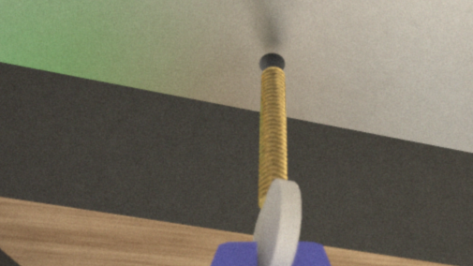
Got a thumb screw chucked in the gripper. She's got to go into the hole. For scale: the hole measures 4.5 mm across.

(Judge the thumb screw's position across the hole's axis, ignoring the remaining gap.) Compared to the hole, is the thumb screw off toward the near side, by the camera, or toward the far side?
Toward the near side, 1.2 mm.
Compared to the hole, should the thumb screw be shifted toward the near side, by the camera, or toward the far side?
Toward the far side, 1.2 mm.
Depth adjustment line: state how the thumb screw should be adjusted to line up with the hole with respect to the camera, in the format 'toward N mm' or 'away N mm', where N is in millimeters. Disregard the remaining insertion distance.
away 1.2 mm
